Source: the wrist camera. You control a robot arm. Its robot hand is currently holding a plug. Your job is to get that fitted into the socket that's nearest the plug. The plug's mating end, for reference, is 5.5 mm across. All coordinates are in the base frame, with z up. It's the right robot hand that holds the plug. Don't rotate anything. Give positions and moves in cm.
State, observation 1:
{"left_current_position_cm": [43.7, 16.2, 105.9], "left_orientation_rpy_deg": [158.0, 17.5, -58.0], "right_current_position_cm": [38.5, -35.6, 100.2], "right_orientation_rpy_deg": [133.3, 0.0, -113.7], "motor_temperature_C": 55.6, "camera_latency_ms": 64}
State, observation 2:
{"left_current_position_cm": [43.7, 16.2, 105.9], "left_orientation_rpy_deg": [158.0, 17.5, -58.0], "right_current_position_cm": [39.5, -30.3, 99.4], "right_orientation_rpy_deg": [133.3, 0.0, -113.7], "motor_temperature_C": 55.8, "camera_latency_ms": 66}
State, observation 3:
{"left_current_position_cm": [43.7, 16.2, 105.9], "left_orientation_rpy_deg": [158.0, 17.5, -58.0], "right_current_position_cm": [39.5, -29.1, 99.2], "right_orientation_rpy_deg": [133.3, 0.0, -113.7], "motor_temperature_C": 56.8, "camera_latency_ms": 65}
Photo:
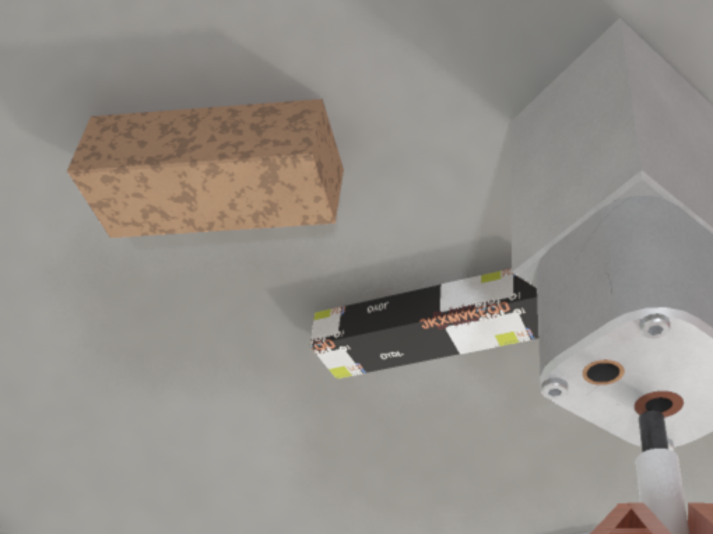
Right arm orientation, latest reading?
[133.3, 0.0, -113.7]

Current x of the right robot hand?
39.5 cm

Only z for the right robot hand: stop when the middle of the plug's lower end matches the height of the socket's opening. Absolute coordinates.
[39.5, -29.1, 99.0]
